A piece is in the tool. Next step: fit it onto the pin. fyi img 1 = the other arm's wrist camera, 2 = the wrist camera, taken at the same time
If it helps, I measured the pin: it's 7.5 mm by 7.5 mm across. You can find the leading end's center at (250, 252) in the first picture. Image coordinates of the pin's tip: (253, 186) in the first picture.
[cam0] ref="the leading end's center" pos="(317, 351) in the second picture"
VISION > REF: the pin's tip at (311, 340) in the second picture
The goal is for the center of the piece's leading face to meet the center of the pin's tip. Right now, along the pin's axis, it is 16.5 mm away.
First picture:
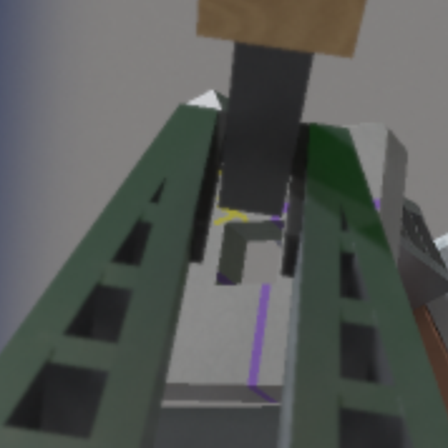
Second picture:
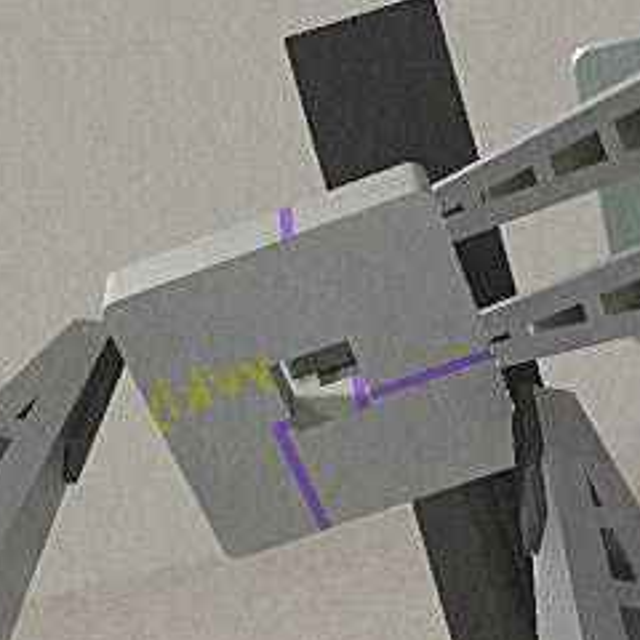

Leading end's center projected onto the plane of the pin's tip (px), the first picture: (258, 197)
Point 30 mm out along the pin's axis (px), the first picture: (239, 281)
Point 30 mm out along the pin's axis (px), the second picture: (295, 358)
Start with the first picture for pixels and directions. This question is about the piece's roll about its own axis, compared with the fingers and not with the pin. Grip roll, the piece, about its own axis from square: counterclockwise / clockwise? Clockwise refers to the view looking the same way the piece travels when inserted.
Counterclockwise
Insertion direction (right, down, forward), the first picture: [0.05, -0.53, -0.85]
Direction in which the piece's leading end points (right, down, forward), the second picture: [-0.05, -0.48, 0.88]
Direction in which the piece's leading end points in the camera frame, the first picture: [-0.44, -0.48, -0.76]
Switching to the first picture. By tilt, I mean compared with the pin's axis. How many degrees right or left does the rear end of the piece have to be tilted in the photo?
28.4° left.
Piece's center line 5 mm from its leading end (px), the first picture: (266, 266)
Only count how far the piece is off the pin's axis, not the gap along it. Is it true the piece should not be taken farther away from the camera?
No
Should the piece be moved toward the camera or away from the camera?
away from the camera
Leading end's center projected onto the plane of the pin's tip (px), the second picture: (324, 342)
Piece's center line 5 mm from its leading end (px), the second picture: (321, 377)
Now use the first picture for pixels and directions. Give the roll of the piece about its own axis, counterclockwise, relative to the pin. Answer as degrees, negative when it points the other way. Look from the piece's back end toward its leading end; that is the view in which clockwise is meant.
1.0
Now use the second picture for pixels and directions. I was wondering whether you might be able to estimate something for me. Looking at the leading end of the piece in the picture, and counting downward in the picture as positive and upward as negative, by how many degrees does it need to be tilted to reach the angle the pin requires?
+27.8°
